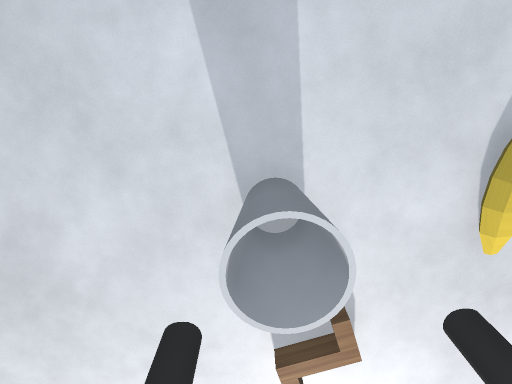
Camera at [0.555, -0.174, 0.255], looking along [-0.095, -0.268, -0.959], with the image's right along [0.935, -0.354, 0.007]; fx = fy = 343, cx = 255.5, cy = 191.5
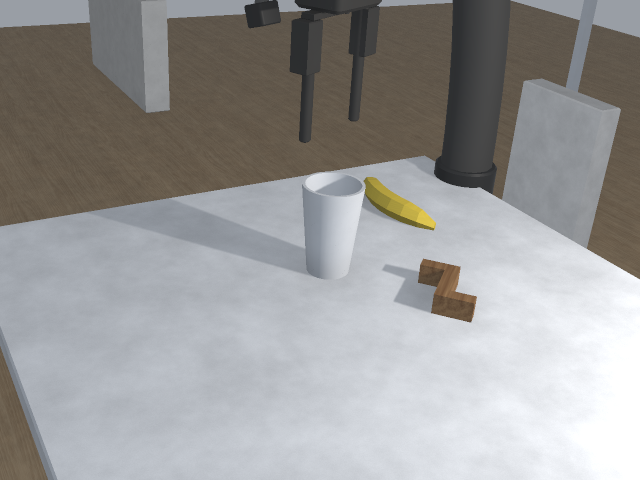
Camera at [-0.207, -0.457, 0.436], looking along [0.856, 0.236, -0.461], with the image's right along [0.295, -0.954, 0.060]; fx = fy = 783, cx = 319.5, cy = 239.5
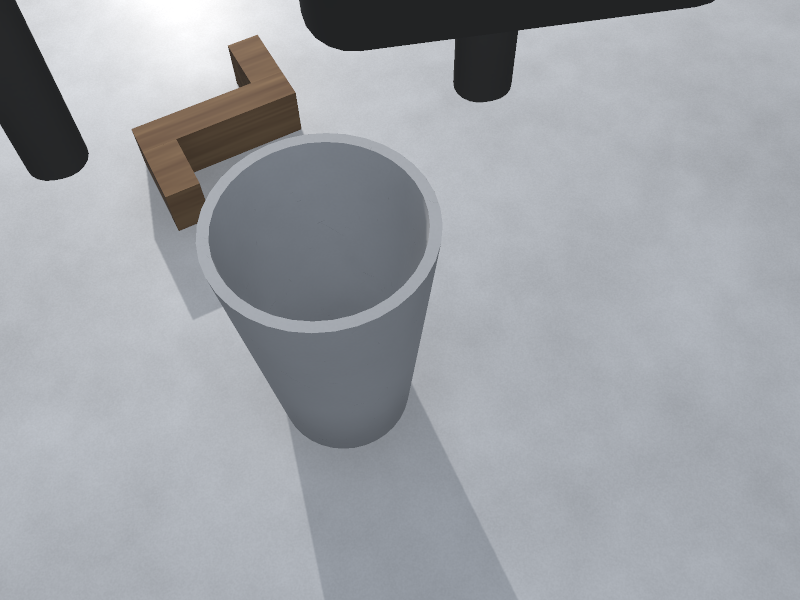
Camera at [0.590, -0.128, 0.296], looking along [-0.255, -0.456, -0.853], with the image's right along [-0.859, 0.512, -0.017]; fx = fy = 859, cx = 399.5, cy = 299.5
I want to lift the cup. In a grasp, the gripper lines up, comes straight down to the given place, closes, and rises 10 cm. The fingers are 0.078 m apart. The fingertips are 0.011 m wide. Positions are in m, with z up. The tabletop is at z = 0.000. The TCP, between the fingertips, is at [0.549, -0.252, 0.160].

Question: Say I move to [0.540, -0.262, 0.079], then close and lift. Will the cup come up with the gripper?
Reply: Yes

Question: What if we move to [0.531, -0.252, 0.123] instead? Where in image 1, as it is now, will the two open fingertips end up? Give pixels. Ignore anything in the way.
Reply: [175, 287] and [353, 279]

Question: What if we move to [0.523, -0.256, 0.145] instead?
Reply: [149, 333] and [353, 324]

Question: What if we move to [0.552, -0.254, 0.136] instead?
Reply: [220, 294] and [418, 284]

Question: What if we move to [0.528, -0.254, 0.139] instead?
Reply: [163, 316] and [360, 307]

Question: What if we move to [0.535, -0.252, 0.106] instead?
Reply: [191, 265] and [352, 257]

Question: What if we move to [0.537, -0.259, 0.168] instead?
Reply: [171, 378] and [418, 366]

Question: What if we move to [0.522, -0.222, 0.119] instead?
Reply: [131, 231] and [313, 222]
